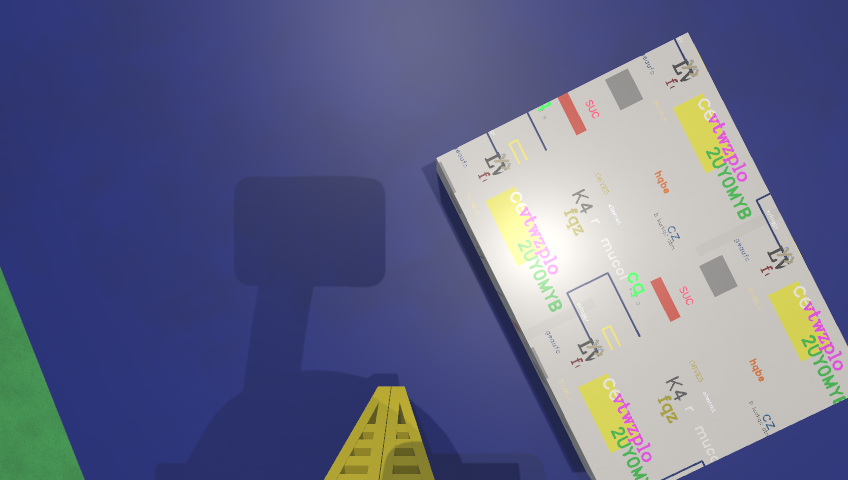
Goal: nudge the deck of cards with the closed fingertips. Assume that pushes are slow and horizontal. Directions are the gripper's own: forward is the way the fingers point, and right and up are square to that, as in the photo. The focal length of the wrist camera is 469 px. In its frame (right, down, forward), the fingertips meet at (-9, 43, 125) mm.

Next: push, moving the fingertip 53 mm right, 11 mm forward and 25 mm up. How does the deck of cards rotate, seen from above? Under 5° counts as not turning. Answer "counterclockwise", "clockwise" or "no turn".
no turn
